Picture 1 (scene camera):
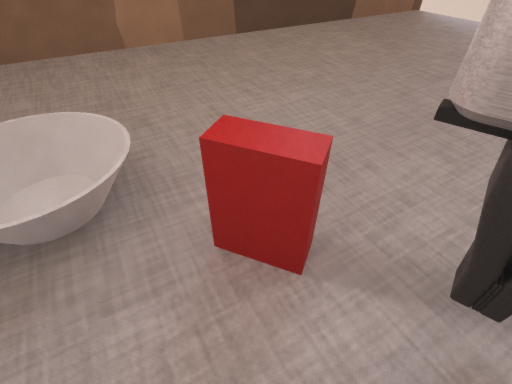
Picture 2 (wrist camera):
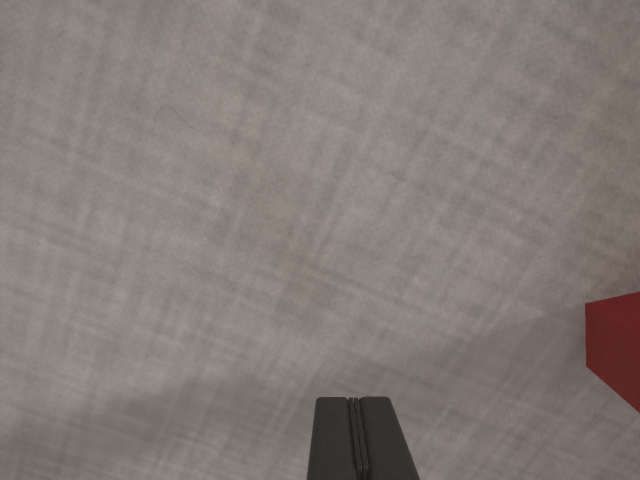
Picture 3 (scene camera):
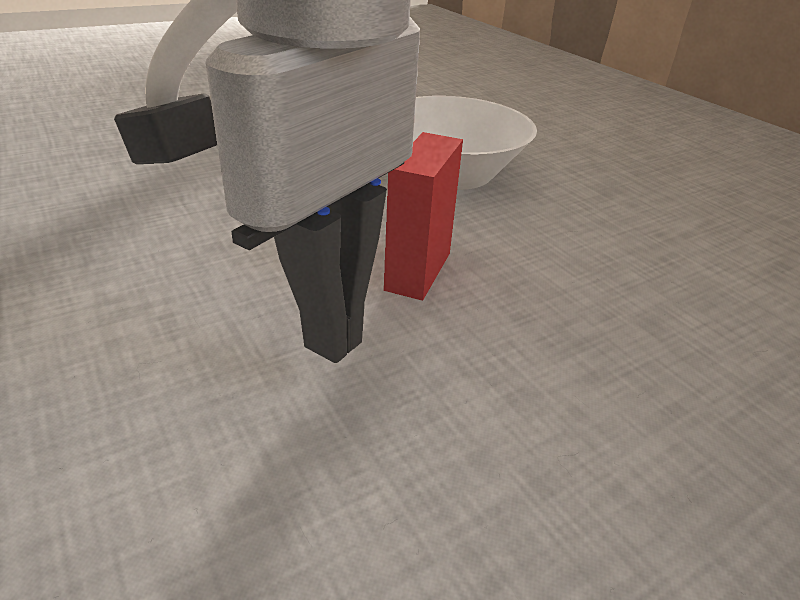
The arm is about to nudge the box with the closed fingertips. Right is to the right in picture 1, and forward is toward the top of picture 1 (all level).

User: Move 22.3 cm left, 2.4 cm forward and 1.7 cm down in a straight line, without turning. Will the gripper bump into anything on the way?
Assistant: Yes
